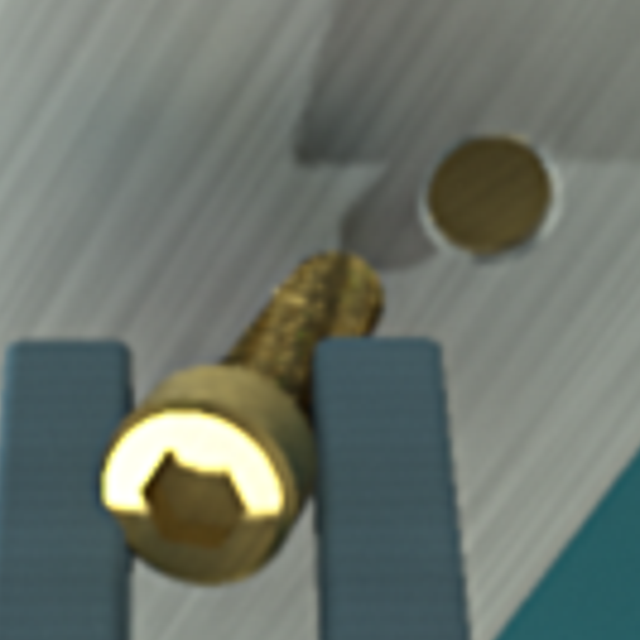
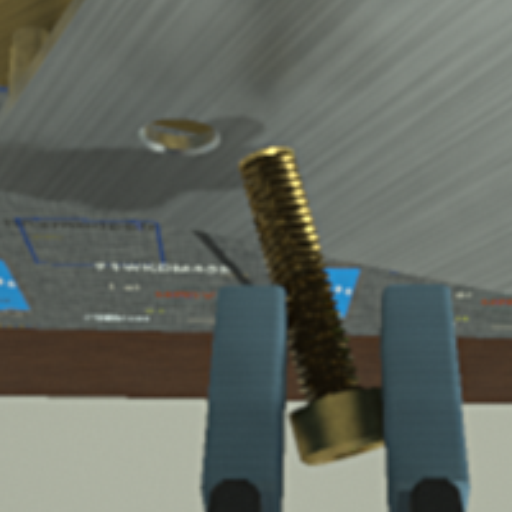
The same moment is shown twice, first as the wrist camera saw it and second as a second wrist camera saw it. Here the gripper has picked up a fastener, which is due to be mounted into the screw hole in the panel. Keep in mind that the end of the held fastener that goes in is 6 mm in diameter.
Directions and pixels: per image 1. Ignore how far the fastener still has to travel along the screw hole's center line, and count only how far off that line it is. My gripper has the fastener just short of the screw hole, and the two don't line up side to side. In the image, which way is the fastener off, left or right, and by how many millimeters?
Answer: Left, 10.1 mm
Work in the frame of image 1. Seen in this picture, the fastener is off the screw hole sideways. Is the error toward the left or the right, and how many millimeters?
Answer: Toward the left, 10.1 mm
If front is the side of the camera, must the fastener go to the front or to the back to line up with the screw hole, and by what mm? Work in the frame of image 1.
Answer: To the front, 1.9 mm.
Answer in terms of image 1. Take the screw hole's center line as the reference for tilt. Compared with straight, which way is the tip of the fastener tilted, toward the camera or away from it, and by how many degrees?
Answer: Away from the camera, 9°
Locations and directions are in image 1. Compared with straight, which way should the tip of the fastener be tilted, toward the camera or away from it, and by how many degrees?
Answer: Toward the camera, 9°
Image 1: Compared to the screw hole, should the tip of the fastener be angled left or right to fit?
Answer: Left.
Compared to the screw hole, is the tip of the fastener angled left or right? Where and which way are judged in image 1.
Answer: Right.
